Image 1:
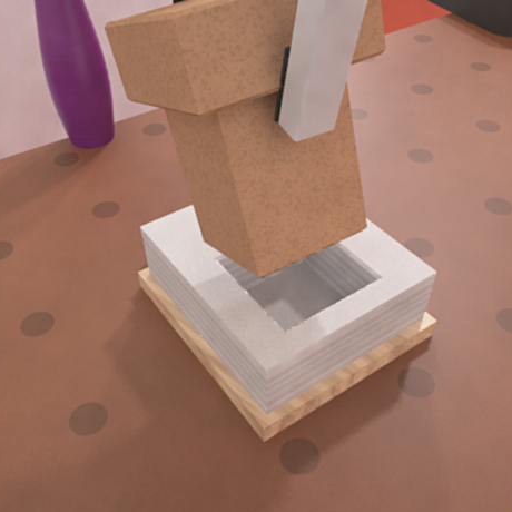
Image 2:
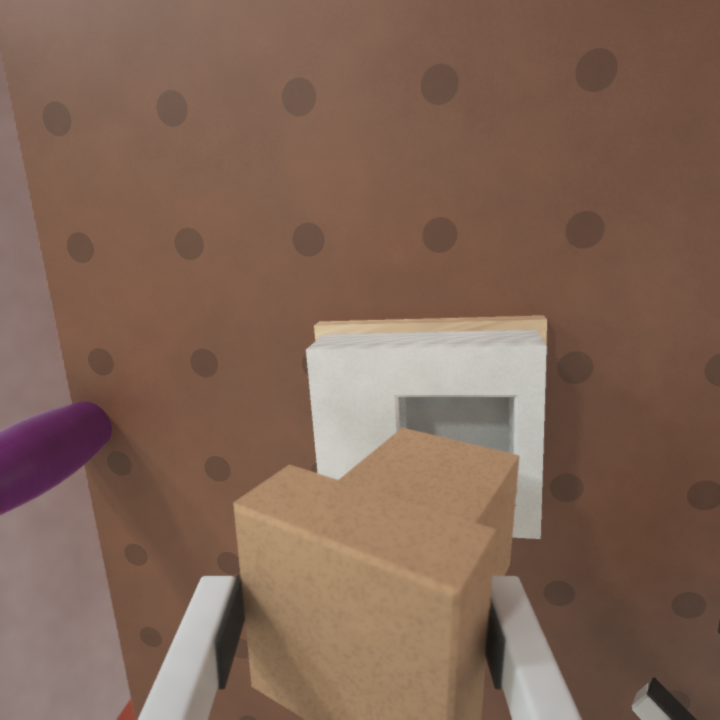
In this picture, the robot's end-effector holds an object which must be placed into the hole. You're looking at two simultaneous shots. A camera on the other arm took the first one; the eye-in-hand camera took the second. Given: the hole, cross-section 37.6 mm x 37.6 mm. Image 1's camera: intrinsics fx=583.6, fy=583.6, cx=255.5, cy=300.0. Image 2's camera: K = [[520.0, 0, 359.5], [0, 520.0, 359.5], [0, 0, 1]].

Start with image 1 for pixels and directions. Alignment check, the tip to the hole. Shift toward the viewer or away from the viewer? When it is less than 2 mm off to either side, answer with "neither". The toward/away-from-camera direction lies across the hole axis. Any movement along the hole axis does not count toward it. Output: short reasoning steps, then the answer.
Image 1: tip at (282, 238), hole at (296, 268)
Image 2: tip at (456, 492), hole at (456, 450)
Let g be the gap along the axis, d the offset away from image 1's camera, and s the offset to the right in image 1
s ≈ -4.9 mm
In image 1 it looks 8.8 mm out along the axis: 0.72 g + 0.69 d + 0.01 s = 8.8
In image 2 it looks 12.7 mm out along the axis: 0.43 g - 0.53 d - 0.73 s = 12.7
Solving: g = 16.2 mm, d = -4.1 mm
=> Away
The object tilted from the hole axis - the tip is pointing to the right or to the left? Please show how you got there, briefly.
Tip at (282, 238)
50 mm back along its center line: (244, 66)
If it were straight, that would be at (286, 80)
The difference has a component of 45.4 px to the left
At about 3.99 px/mm, that's 45.4 / 3.99 = 11.4 mm
Its back end leans asin(11.4 / 50) = 13° that way, so its tip points to the right
=> Right
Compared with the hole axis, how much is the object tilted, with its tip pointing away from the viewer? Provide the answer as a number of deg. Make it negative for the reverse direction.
-16
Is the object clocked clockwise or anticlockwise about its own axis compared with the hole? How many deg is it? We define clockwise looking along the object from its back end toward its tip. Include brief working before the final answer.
Across its tip, its midline runs from (233, 260) to (328, 217)
Matched to the hole, that would run from (235, 261) to (325, 216)
So it's rolled about 4° clockwise
=> 4 degrees clockwise
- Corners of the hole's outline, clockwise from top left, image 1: (217, 259), (306, 217), (378, 277), (285, 329)
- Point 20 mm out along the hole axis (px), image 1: (299, 220)
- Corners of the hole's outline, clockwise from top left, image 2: (397, 397), (515, 398), (513, 503), (402, 498)
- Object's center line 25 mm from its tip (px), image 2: (421, 536)
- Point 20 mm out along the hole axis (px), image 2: (455, 480)
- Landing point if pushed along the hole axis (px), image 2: (456, 468)
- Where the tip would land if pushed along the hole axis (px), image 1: (281, 276)
